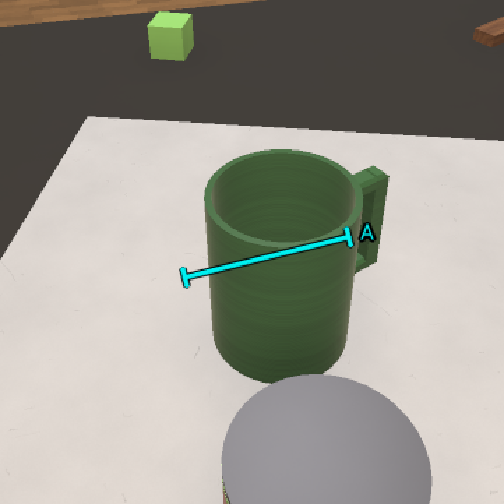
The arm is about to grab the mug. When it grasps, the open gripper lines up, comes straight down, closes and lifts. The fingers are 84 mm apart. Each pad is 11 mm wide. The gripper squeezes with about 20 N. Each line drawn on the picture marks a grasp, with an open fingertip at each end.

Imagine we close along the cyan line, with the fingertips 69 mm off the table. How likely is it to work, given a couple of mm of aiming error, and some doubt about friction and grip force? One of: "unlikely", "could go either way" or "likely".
unlikely
